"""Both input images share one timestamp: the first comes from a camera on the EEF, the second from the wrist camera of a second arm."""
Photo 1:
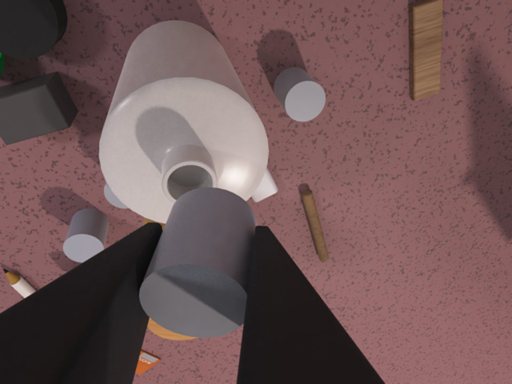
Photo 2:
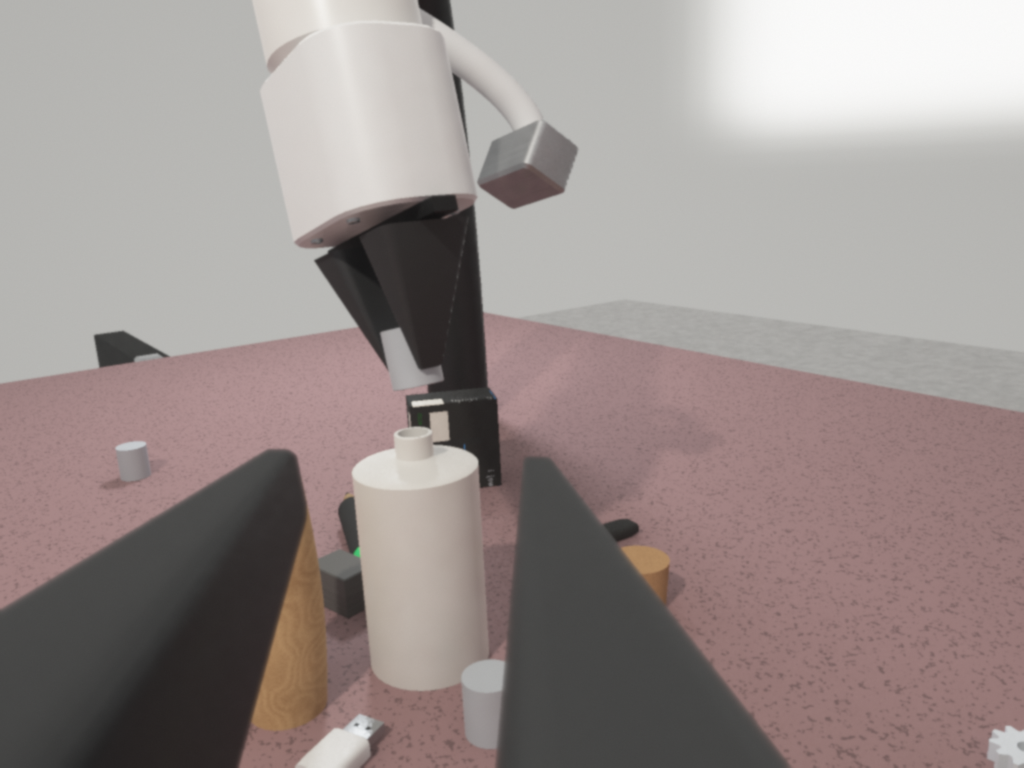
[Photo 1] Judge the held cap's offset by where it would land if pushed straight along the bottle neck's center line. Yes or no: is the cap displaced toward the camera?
Yes
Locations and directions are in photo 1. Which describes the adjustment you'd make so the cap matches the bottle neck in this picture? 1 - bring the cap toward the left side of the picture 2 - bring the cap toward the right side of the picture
1
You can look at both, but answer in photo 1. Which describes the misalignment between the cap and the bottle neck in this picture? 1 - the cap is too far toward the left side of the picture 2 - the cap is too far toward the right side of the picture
2
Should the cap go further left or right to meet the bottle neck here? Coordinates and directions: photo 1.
left
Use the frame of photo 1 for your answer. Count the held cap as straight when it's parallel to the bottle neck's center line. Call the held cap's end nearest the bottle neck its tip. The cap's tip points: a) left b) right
b
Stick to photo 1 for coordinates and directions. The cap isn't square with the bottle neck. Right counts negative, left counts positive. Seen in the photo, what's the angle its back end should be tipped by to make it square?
-14°
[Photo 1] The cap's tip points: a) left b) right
b
